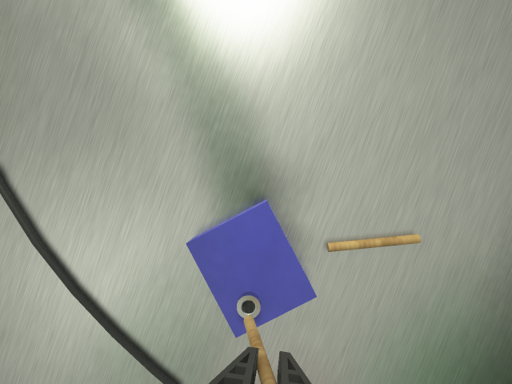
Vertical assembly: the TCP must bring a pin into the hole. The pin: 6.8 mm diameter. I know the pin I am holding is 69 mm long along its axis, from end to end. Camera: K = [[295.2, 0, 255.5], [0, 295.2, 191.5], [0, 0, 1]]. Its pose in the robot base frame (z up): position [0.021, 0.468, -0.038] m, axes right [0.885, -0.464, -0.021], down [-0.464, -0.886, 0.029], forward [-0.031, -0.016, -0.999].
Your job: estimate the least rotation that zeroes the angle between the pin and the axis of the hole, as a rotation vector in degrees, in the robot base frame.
[-7, -9, 0]
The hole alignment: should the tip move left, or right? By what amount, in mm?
Left, 1.1 mm
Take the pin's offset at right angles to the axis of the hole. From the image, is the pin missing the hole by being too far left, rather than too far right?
No
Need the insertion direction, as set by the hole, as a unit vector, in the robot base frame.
[0.00, 0.00, -1.00]
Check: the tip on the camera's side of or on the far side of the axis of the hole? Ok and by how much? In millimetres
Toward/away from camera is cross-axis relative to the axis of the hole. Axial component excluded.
Far side, 5.2 mm
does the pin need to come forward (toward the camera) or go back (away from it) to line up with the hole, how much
forward, 5.2 mm
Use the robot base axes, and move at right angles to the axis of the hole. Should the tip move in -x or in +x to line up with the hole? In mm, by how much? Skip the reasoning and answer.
+x, 2.0 mm
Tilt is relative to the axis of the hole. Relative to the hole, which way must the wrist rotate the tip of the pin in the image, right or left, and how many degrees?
Right, 11 degrees
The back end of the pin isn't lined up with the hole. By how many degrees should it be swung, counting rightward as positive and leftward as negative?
-11°
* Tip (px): (248, 320)
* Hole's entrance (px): (248, 307)
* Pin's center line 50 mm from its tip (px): (264, 370)
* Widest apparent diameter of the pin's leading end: 11 px
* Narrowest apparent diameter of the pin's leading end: 10 px
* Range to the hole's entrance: 21.4 cm
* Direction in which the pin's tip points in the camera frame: [-0.18, -0.05, 0.98]
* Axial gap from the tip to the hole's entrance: 8.1 mm
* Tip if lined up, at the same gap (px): (248, 312)
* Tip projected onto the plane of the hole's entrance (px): (249, 314)
